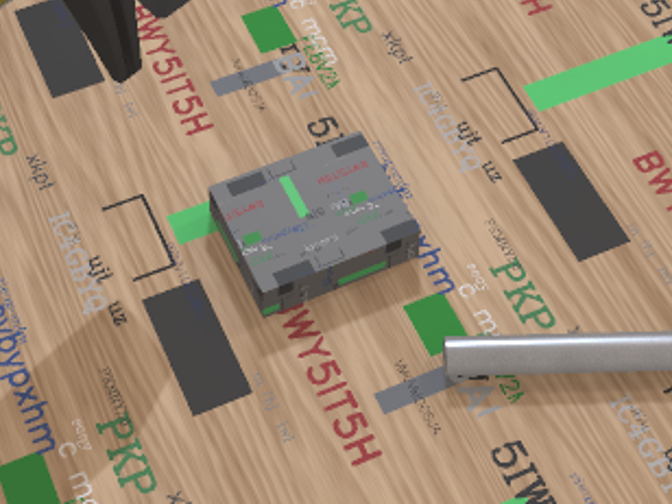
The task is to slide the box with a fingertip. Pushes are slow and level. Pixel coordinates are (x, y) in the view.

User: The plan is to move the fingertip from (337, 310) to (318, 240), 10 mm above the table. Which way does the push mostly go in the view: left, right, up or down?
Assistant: up

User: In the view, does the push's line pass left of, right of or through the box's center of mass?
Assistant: Through it

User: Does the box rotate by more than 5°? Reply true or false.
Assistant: false
